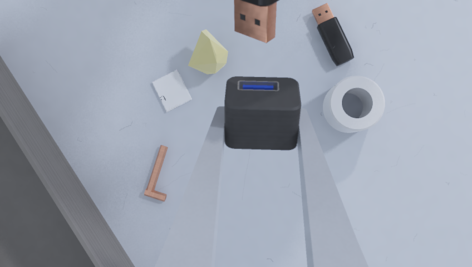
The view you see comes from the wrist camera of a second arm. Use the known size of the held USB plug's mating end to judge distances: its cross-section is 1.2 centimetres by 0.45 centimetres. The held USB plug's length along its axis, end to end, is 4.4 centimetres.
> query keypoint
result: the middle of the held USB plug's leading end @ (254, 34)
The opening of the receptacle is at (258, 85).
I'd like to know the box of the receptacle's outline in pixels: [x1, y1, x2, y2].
[238, 81, 278, 90]
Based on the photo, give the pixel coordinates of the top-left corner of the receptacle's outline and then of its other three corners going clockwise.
(239, 81), (277, 82), (278, 90), (238, 89)
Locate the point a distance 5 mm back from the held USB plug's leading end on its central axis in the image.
(254, 19)
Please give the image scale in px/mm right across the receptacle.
3.2
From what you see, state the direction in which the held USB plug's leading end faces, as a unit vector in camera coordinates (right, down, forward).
[0.01, 0.76, 0.65]
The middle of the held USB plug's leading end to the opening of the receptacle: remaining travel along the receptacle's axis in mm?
16.8 mm
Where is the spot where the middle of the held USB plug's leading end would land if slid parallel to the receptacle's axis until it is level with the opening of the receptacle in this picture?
(253, 83)
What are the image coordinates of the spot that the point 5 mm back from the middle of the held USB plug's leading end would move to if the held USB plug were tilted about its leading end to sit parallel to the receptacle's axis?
(255, 18)
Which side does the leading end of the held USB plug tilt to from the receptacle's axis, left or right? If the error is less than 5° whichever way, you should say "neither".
neither
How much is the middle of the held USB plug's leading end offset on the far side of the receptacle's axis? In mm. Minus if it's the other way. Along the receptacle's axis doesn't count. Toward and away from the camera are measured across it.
+1.3
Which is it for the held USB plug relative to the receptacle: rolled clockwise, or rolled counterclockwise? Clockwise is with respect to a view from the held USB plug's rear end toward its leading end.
clockwise
